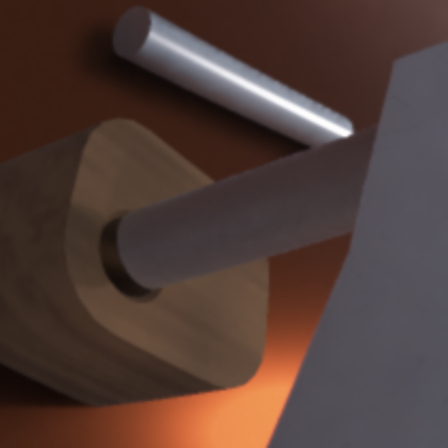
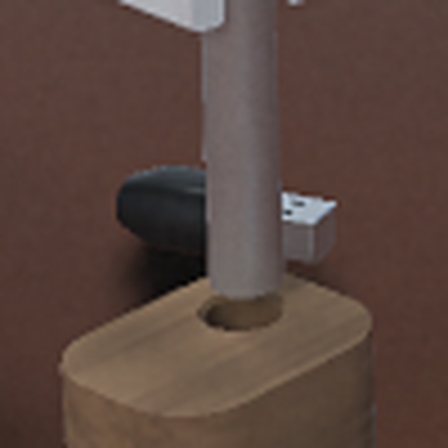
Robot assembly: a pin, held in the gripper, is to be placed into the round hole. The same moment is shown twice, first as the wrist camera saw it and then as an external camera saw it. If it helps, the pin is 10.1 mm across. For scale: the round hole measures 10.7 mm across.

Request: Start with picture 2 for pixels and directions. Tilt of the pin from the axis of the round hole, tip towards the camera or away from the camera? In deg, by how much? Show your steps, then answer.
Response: If it were straight, the pin would be seen about 64° from end-on
It's seen about 62° from end-on
Its back end leans 64 - 62 = 2° towards the camera, so its tip points away from the camera
Final answer: 2° away
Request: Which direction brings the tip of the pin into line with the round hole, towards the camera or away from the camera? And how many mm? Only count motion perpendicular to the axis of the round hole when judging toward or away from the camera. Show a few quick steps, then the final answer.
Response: Picture 2: tip at (246, 280), round hole at (243, 310)
Picture 1: tip at (145, 249), round hole at (133, 256)
Let g be the gap along the axis, d the offset away from picture 2's camera, and s the offset to the right in picture 2
s ≈ 0.7 mm
In picture 2 it looks 4.0 mm out along the axis: 0.89 g + 0.45 d = 4.0
In picture 1 it looks 1.7 mm out along the axis: 0.73 g - 0.67 d - 0.13 s = 1.7
Solving: g = 3.8 mm, d = 1.4 mm
Final answer: 1.4 mm towards
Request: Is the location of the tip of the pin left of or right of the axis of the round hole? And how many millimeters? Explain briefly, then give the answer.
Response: Tip at (246, 280), round hole at (243, 310)
Gap along the axis ≈ 3.8 mm
Pushed straight in, it lands at (247, 305)
Its miss has a component of 5.2 px right
Scale that way ≈ 7.43 px/mm
Offset = 5.2 / 7.43 = 0.7 mm
Final answer: 0.7 mm right
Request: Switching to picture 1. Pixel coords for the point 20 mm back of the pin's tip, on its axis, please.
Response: (272, 209)
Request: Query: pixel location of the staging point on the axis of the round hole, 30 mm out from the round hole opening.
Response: (323, 201)
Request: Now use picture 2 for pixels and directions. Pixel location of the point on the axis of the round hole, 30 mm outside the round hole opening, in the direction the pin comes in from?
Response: (233, 106)
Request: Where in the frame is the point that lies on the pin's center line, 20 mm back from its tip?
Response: (242, 146)
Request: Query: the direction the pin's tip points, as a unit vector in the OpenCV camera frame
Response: [-0.01, 0.95, 0.30]
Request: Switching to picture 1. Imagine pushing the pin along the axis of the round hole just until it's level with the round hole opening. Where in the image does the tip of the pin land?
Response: (125, 255)
